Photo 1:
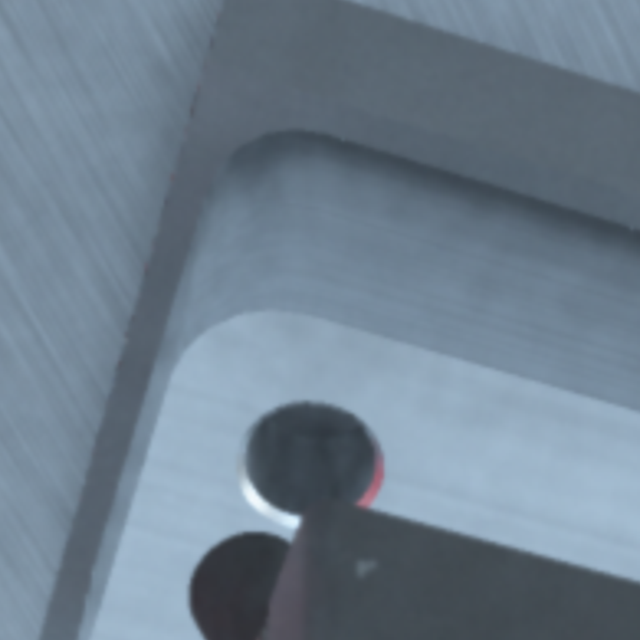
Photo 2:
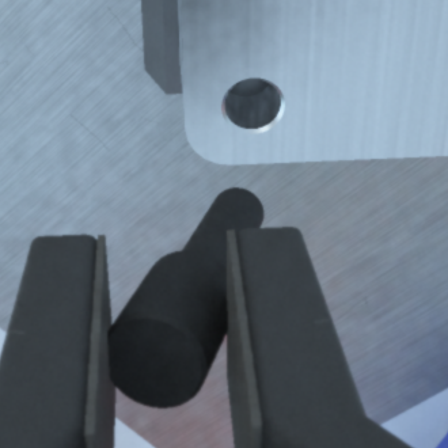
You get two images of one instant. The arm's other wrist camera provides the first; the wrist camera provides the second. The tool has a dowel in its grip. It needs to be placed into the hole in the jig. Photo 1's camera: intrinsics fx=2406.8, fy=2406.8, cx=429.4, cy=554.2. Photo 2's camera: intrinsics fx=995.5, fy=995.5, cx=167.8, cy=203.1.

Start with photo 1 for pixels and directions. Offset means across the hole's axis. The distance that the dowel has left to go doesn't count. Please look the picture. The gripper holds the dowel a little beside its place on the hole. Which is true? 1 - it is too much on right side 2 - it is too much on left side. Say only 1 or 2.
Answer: 2
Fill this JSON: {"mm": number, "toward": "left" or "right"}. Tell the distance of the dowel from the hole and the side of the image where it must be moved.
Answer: {"mm": 3.3, "toward": "right"}
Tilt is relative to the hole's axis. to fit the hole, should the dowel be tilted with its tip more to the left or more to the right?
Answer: right
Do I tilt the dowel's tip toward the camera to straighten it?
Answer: Yes.
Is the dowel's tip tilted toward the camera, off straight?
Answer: No.
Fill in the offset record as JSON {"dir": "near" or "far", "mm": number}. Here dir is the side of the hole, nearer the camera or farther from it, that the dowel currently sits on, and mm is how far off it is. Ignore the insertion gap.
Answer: {"dir": "near", "mm": 5.2}
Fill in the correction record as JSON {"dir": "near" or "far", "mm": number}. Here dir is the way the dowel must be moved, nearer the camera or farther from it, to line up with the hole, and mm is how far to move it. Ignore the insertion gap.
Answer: {"dir": "far", "mm": 5.2}
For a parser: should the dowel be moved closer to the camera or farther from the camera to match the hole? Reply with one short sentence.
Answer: It should be moved farther from the camera.
